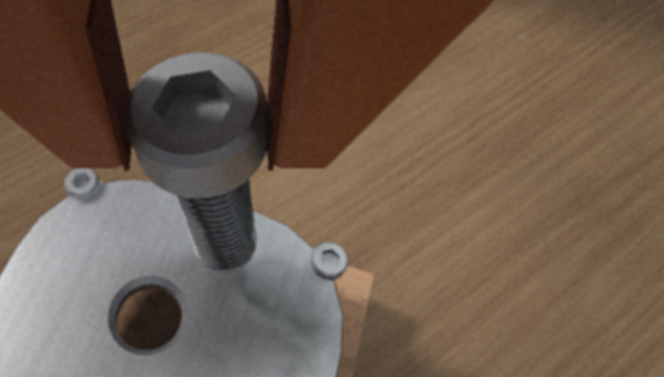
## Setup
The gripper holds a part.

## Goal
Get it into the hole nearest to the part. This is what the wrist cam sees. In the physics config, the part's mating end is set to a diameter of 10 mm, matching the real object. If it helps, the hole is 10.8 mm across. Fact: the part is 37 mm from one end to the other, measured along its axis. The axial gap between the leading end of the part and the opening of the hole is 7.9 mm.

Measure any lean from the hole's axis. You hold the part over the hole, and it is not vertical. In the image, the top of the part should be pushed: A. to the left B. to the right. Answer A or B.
B
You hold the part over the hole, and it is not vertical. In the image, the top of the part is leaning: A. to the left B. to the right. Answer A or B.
A
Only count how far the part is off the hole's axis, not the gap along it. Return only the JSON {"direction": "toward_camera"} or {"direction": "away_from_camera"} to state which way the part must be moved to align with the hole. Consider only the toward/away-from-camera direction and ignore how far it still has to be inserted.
{"direction": "toward_camera"}
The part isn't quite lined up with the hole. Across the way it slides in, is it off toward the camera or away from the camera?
away
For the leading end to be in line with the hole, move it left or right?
Left
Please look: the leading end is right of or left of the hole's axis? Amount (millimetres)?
14 mm right
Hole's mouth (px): (148, 314)
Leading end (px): (225, 244)
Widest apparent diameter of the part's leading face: 61 px
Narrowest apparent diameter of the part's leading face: 56 px
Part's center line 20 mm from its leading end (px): (211, 181)
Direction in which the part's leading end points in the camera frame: [0.09, 0.56, 0.82]
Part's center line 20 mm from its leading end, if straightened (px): (225, 179)
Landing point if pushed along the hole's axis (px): (225, 263)
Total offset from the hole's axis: 15 mm
